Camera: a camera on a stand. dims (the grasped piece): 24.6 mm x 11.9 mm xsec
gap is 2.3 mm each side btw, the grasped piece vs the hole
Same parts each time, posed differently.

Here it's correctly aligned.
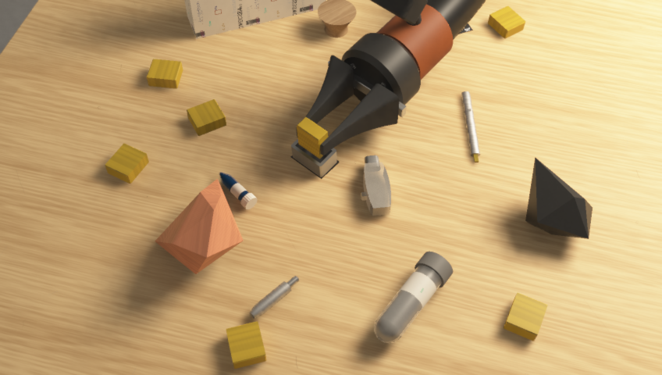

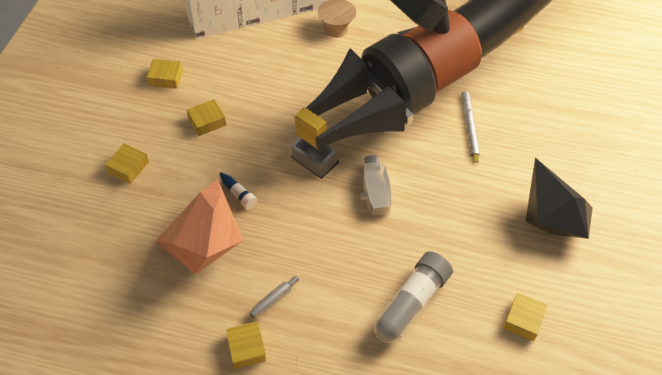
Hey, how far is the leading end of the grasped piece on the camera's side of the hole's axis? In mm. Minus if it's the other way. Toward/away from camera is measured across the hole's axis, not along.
+1
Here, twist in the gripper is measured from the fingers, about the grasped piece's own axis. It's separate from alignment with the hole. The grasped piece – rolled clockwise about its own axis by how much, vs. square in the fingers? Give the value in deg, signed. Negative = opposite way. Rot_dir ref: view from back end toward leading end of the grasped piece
-13
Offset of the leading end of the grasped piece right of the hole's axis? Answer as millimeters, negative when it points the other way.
-1
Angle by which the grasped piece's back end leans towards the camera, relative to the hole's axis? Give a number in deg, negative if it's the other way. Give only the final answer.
0
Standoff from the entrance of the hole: 16 mm

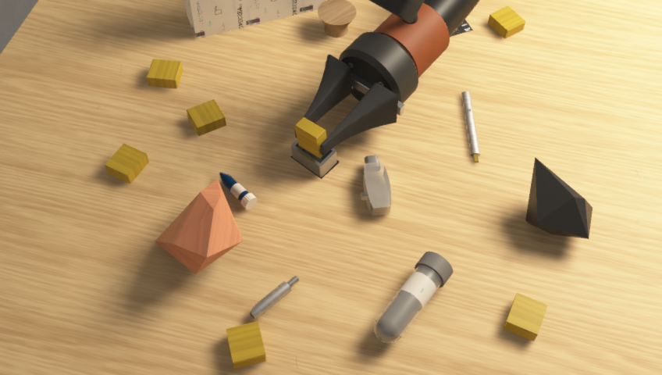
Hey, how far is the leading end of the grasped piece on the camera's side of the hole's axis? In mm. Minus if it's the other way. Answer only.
+1
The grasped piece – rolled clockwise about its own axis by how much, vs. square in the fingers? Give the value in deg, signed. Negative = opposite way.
0
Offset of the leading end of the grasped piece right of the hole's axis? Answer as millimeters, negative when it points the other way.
0
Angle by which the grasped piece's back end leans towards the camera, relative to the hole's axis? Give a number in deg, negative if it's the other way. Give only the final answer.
-3
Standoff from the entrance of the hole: 1 mm

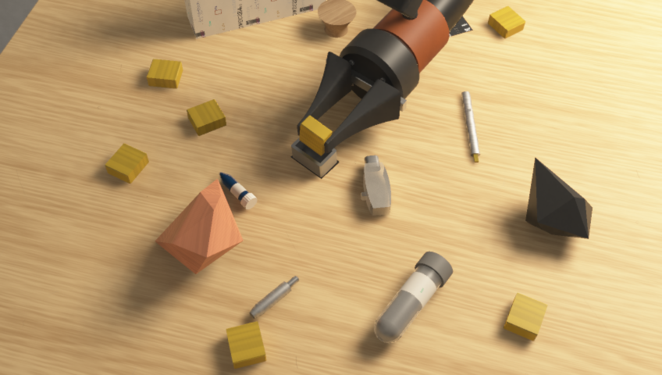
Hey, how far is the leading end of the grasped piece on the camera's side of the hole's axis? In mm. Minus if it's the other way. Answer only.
-3
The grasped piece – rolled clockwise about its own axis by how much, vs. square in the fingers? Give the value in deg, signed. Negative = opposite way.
0
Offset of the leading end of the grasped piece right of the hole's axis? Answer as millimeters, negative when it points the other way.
+1
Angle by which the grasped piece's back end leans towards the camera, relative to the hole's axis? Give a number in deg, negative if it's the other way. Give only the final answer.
+7
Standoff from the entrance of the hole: 3 mm

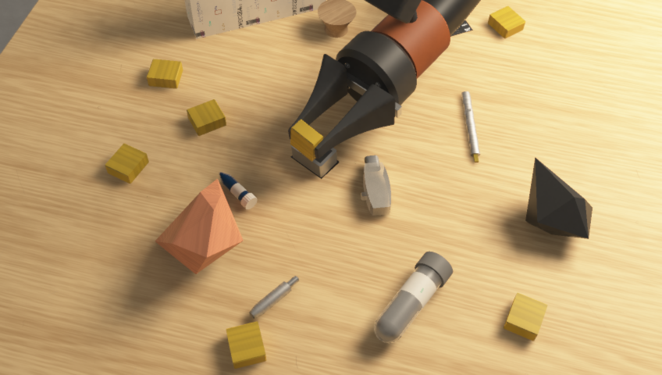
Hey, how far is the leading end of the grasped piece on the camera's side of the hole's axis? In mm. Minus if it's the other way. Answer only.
+8
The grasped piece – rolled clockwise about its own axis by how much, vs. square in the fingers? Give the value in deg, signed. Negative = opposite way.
0
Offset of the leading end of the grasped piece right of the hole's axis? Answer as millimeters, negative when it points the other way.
-7
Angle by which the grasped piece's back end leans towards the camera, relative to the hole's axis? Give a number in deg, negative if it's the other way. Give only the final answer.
+6
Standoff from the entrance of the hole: 12 mm

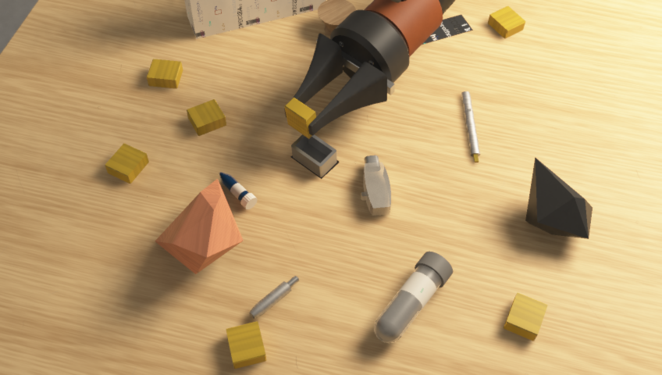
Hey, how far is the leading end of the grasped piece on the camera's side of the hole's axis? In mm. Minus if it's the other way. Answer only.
-17
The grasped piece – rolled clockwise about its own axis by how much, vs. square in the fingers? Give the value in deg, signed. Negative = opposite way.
0
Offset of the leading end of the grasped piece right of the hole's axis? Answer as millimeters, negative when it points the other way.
-8
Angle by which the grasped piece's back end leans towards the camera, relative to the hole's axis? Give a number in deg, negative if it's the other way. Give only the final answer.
+2
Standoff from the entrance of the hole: 9 mm

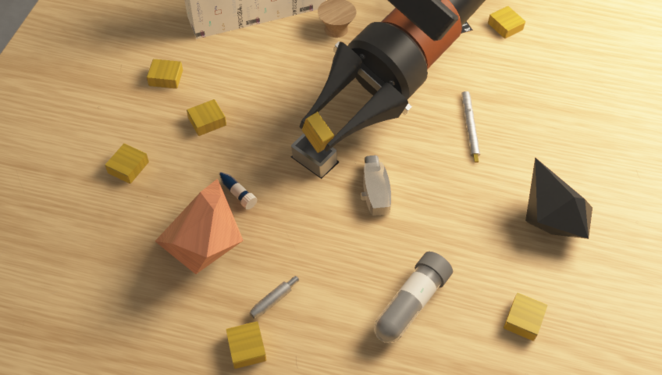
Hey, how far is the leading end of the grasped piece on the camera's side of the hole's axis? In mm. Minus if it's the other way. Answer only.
-2
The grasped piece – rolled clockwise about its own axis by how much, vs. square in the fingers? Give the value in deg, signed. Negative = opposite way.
+13
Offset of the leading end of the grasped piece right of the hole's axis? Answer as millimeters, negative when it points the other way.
+2
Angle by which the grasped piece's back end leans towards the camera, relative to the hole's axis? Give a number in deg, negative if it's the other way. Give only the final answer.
+16
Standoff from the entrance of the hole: 12 mm

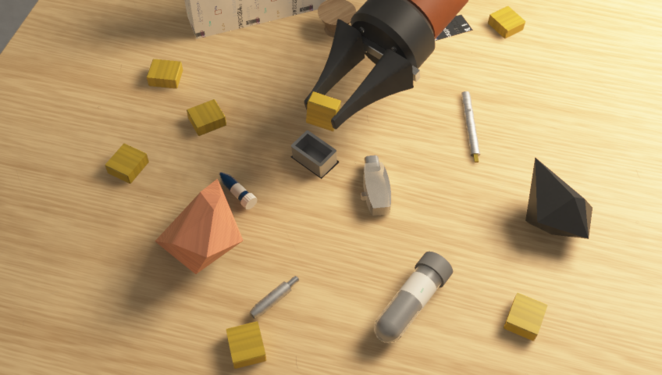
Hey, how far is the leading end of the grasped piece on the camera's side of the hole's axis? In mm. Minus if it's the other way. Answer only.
-3
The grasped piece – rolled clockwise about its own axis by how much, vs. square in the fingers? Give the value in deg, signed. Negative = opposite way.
-21
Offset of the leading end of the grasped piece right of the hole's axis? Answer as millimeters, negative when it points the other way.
+9
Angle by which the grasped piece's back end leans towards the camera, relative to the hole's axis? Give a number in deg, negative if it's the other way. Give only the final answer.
-1
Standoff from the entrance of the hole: 32 mm
